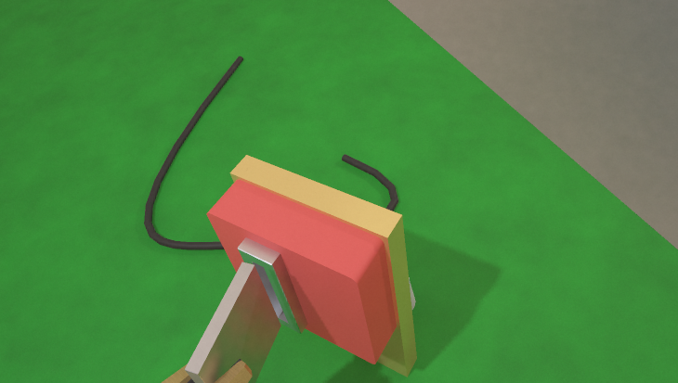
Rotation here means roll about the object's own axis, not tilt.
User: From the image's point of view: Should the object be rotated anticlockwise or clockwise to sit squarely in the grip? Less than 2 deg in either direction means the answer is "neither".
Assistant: anticlockwise
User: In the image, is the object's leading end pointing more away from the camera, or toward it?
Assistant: away
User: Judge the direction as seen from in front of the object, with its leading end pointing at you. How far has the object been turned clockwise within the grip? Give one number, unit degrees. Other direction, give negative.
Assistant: -29
